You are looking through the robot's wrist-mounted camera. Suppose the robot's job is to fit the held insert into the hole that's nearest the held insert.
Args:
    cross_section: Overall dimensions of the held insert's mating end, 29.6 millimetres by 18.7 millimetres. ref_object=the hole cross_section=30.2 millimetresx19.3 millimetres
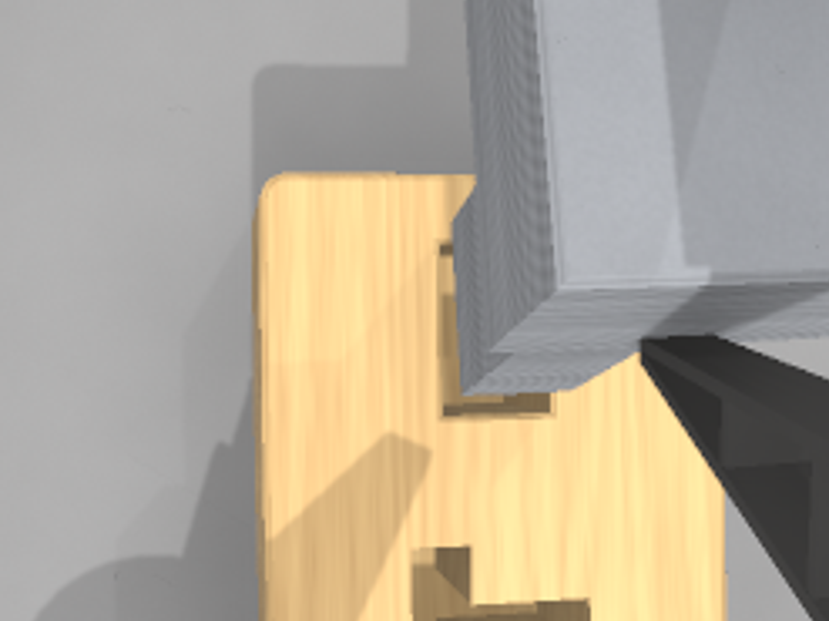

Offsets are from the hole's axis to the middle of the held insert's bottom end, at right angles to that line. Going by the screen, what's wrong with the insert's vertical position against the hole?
It's high
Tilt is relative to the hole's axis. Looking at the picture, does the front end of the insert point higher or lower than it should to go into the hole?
lower
